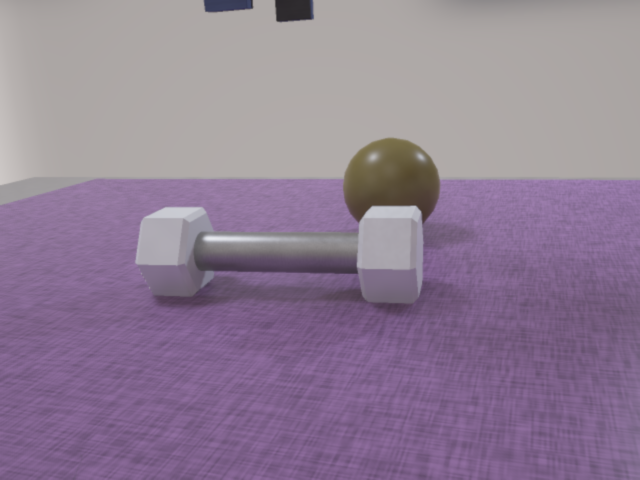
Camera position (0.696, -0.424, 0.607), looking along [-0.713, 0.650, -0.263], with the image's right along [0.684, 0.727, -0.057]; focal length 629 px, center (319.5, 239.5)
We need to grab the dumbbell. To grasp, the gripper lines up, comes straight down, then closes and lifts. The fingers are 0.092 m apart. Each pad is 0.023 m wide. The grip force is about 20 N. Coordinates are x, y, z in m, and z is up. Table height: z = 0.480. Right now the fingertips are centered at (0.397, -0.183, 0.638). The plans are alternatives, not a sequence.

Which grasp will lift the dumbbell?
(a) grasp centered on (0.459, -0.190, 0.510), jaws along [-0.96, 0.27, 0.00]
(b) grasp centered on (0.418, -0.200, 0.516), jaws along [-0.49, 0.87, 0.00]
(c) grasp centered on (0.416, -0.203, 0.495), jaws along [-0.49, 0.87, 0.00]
(c)
